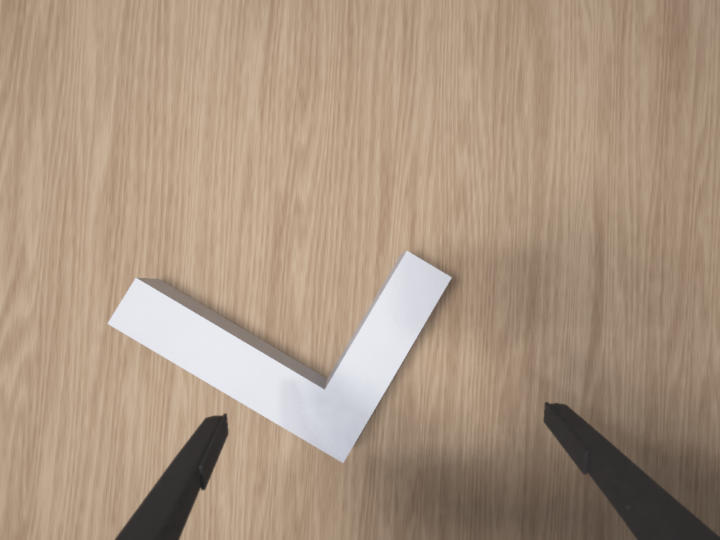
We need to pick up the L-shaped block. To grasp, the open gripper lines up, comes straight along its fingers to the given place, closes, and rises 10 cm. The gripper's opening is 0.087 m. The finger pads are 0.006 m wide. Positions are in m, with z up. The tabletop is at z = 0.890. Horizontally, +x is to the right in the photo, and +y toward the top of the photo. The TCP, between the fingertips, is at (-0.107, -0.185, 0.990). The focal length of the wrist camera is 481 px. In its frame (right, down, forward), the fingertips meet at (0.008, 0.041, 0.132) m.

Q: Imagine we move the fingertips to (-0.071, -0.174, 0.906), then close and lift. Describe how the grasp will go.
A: A finger hits the L-shaped block on the way in.

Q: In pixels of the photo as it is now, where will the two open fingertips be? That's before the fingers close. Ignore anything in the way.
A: (355, 346) and (547, 340)

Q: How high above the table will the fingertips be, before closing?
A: 0.016 m
